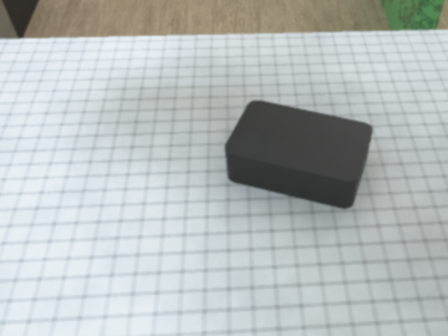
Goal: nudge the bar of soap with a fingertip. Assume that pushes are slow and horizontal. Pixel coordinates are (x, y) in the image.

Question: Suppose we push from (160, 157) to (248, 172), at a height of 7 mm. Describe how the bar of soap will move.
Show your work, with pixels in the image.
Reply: In the image, it goes mostly right.
The center of mass is at (299, 152). Projected to the push's height, it's at (299, 158).
The push's line passes below the center of mass.
Pushing right, below the center of mass, turns it counterclockwise.
Answer: It slides, and turns counterclockwise by about 15° (seen from above).
